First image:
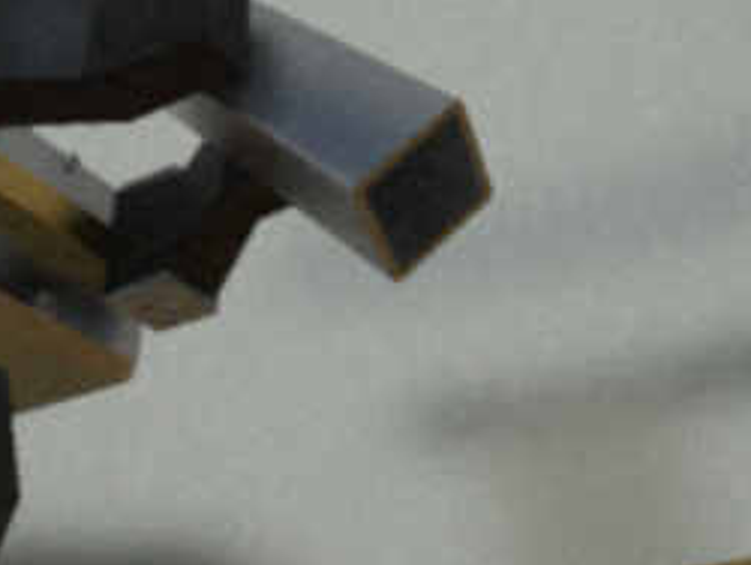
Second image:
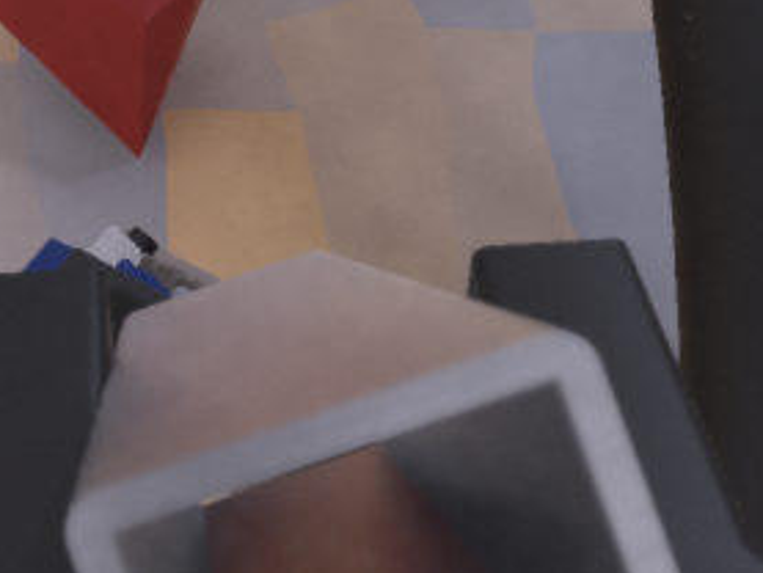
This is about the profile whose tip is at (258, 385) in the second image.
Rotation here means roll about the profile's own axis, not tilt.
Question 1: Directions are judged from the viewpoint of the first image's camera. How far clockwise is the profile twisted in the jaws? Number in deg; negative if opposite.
16

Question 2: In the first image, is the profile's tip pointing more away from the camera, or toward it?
toward

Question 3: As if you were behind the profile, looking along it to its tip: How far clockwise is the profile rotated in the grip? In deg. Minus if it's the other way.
-16

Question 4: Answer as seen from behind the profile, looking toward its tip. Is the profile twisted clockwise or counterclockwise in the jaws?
counterclockwise

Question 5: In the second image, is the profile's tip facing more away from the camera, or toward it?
away
